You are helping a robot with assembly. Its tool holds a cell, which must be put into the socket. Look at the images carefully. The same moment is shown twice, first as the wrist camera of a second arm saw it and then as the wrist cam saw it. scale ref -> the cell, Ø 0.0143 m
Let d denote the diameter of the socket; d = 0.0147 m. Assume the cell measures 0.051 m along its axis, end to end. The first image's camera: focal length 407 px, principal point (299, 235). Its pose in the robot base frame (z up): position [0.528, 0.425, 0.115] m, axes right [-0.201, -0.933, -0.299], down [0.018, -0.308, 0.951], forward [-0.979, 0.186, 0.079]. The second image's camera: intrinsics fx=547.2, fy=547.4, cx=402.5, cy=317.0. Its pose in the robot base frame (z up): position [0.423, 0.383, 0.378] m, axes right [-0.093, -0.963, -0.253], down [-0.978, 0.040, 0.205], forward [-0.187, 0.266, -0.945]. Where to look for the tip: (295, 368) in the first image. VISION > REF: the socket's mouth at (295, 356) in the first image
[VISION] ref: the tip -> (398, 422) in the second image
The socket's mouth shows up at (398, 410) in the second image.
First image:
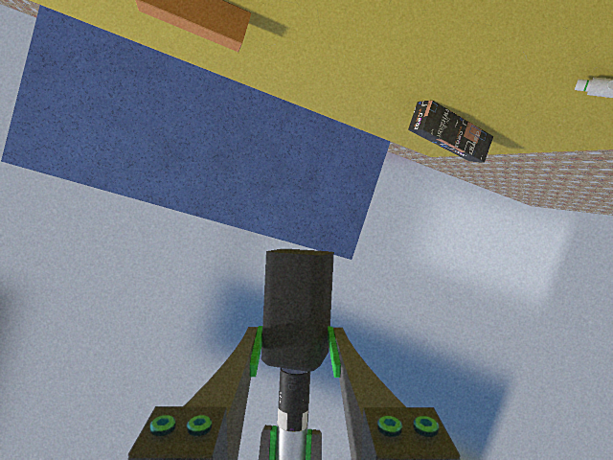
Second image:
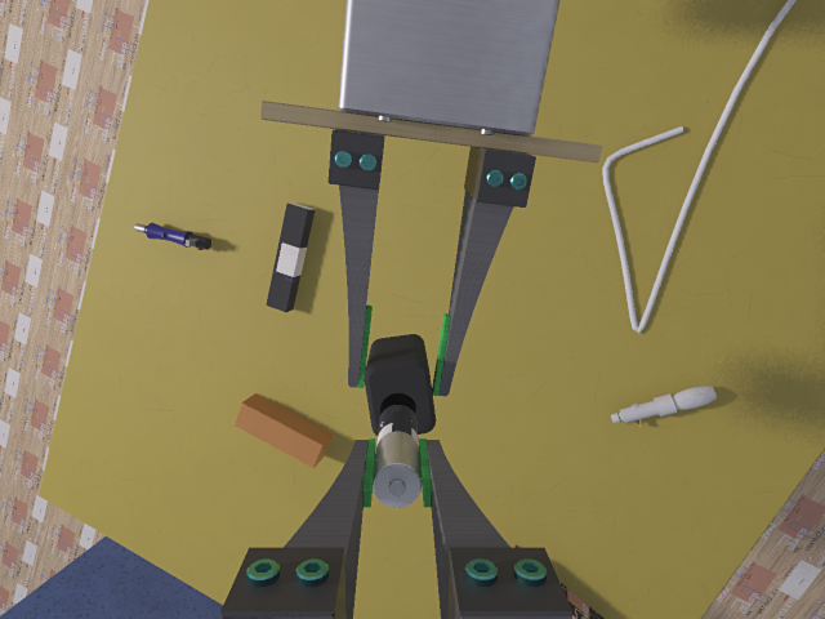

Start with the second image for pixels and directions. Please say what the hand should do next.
Move the cell 2.1 mm to the near side. Then push it straight in.
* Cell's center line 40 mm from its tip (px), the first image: (291, 453)
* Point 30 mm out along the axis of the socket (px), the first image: (292, 420)
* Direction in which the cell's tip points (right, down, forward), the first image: [0.05, -1.00, -0.03]
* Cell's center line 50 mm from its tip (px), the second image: (397, 486)
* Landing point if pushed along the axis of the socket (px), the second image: (398, 415)
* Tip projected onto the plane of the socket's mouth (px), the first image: (296, 354)
